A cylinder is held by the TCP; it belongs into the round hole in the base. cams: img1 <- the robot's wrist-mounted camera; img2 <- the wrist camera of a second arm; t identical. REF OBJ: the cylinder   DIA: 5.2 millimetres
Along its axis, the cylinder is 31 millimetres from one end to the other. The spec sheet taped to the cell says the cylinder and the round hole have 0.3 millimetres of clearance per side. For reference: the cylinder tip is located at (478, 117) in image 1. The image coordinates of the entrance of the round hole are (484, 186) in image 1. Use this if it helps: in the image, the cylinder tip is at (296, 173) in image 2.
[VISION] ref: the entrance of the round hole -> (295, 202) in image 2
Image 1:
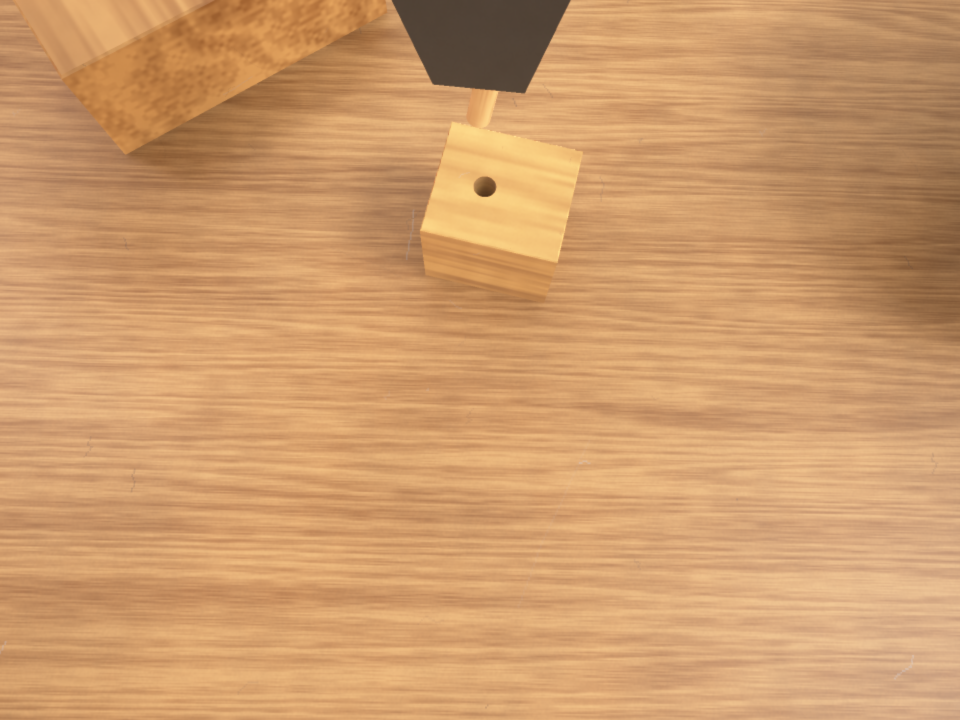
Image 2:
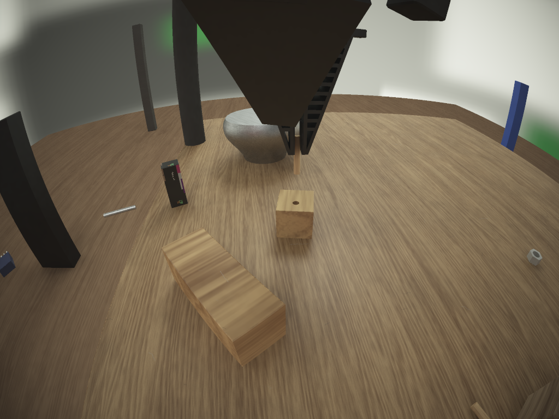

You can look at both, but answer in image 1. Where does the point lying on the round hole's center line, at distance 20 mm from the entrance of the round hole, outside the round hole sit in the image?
(487, 142)
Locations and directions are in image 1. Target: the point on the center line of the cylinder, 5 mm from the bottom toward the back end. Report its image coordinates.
(481, 103)
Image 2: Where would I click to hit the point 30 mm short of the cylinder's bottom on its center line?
(296, 137)
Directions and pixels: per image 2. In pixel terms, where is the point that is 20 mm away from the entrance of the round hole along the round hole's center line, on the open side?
(296, 182)
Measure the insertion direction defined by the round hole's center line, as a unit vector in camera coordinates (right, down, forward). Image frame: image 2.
[0.02, 0.82, 0.57]
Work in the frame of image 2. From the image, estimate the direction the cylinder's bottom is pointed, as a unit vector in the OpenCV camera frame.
[0.03, 0.88, 0.47]
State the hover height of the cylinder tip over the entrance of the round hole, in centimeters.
2.99 cm
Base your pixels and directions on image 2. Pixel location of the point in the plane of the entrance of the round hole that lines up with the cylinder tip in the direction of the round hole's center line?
(296, 204)
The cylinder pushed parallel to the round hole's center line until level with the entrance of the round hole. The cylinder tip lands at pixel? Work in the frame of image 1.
(475, 186)
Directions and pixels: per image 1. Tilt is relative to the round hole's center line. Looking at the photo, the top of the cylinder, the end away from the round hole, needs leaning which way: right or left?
left
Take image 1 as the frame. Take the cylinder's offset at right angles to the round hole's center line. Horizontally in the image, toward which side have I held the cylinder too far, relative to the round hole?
The left.
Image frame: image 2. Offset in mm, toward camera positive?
2.2 mm
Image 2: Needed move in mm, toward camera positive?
-2.2 mm
